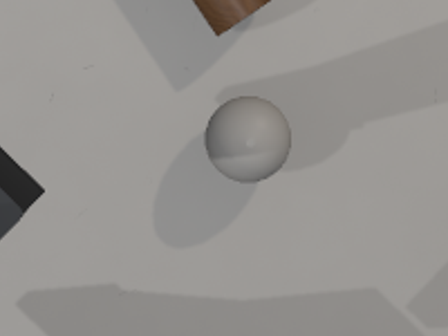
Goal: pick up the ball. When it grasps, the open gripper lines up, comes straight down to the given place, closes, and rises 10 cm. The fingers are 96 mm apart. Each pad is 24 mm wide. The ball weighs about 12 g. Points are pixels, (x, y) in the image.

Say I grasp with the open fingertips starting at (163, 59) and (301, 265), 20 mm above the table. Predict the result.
It's held firmly, and lifts cleanly.
